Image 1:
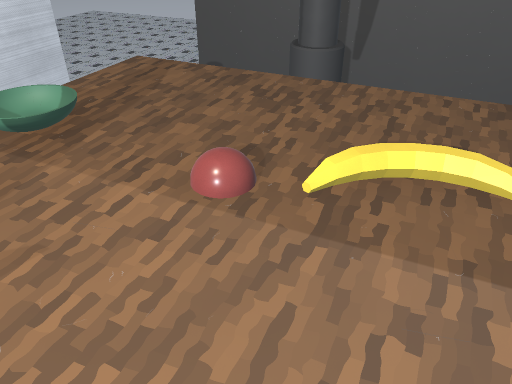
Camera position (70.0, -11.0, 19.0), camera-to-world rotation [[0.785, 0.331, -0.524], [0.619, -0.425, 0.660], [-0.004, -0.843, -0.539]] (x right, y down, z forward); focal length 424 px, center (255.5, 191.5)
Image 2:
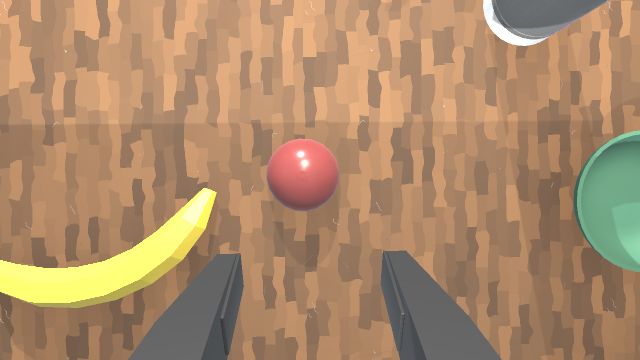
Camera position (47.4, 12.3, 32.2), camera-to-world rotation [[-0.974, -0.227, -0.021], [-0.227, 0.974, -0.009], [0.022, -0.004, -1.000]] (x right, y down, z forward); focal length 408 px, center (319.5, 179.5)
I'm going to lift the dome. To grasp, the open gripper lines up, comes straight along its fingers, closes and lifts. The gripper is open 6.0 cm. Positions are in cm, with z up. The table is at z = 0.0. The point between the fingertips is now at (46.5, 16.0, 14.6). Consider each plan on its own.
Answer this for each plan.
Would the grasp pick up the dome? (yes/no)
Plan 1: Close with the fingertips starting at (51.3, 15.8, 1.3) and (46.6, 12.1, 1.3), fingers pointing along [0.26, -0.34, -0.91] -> no
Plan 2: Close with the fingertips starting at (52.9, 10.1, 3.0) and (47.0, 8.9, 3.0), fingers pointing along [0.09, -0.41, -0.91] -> no
